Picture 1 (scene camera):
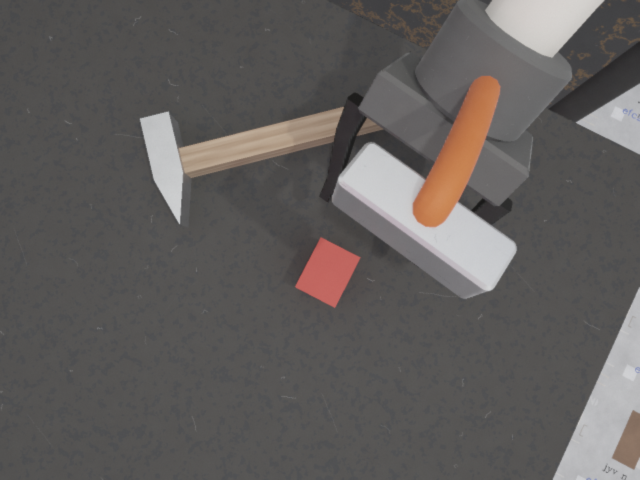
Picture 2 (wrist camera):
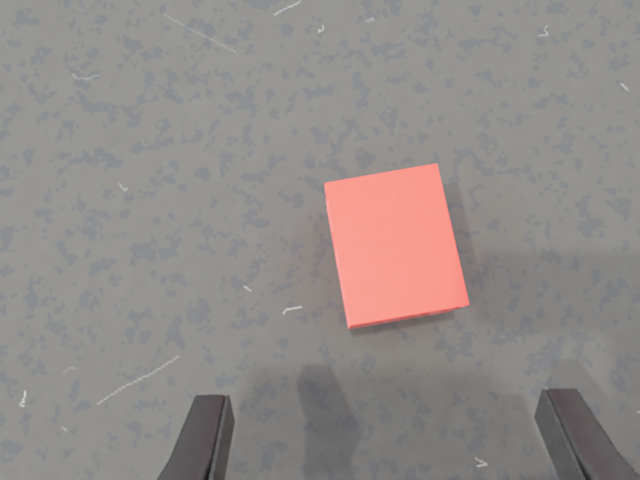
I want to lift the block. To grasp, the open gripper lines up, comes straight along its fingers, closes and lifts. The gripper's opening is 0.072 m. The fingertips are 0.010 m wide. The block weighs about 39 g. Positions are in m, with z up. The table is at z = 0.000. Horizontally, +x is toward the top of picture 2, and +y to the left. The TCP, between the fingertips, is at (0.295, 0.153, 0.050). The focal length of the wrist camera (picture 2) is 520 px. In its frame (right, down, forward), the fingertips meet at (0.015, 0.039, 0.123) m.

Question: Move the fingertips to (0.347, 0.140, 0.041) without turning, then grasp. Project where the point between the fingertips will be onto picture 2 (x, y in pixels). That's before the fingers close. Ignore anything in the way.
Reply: (422, 204)

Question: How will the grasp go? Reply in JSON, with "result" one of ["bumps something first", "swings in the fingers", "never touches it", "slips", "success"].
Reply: {"result": "never touches it"}

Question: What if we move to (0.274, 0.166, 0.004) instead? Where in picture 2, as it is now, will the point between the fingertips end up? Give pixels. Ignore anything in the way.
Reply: (331, 460)

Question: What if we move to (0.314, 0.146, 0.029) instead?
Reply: (399, 330)

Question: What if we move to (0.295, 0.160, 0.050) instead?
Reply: (354, 405)

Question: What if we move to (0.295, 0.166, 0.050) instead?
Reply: (328, 405)

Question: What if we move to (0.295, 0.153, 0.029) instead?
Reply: (377, 397)
